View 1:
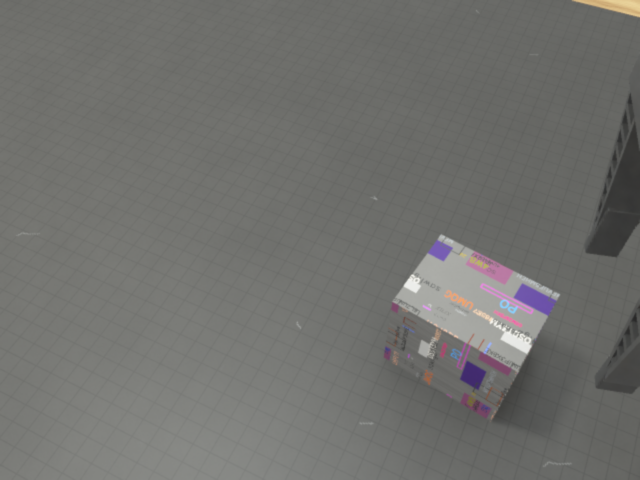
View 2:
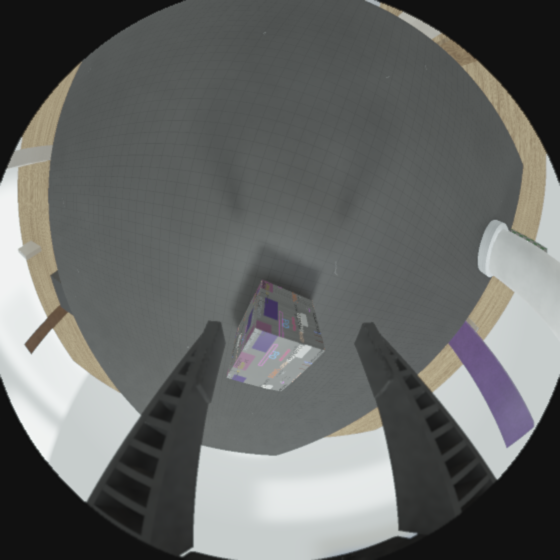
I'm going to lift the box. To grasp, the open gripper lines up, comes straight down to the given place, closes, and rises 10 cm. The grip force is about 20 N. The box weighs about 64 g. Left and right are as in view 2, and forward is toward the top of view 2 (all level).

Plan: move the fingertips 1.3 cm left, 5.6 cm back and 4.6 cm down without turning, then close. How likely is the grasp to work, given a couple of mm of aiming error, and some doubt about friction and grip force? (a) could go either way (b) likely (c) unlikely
b
